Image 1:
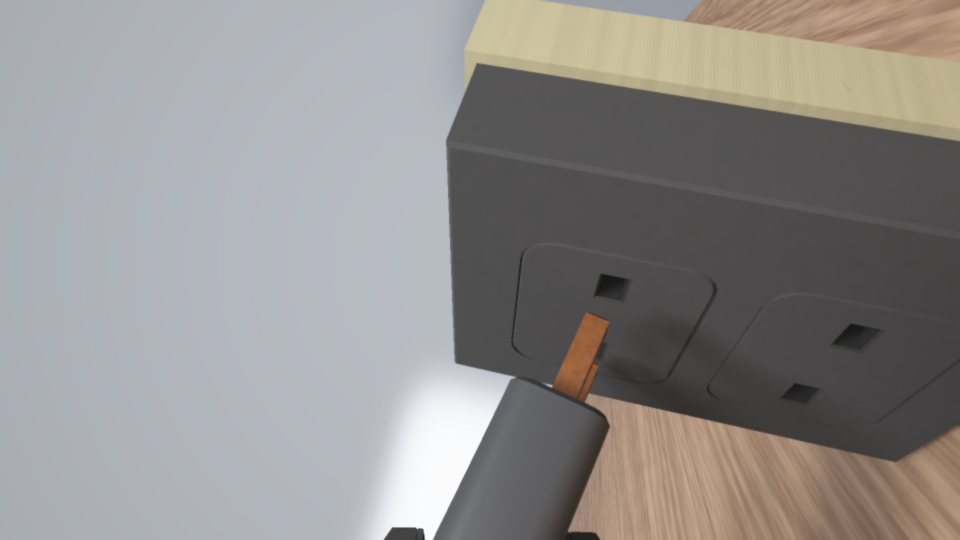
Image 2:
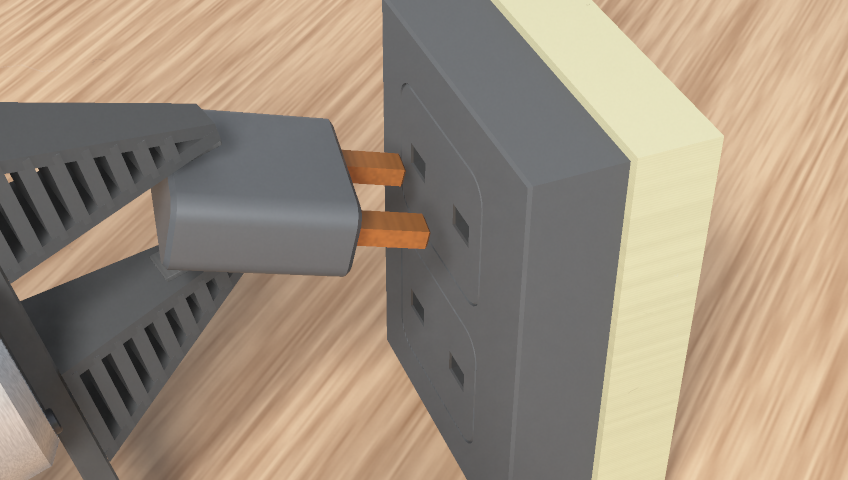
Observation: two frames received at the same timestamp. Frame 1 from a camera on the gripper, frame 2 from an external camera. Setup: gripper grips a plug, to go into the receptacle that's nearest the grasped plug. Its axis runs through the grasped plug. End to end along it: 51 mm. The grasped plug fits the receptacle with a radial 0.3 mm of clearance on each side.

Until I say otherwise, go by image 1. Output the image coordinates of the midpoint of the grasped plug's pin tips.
[592, 345]

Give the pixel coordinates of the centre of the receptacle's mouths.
[601, 321]

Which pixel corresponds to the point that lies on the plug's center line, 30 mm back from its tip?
[523, 502]

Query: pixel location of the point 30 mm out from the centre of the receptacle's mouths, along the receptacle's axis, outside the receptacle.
[578, 477]

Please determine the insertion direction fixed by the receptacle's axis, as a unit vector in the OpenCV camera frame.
[0.23, -0.78, 0.58]

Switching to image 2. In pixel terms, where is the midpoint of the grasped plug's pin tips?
[413, 199]

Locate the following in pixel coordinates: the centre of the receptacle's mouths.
[438, 193]

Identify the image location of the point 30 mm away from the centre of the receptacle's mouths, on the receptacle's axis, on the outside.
[298, 229]

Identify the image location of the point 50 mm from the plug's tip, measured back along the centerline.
[162, 185]

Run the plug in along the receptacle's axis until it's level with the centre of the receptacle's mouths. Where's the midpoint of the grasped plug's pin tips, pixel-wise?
[441, 192]

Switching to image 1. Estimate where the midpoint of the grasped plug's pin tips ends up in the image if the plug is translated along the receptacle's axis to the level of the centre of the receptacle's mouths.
[596, 317]

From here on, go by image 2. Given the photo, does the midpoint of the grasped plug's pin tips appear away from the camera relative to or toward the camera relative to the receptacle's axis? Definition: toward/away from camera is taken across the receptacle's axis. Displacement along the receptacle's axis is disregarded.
Toward

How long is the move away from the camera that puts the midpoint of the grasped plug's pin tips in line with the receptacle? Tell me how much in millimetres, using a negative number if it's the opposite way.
2

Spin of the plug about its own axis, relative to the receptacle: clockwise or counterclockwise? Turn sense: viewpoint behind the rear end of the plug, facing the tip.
Counterclockwise

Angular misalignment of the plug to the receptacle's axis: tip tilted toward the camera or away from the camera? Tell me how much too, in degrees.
Away, 1°
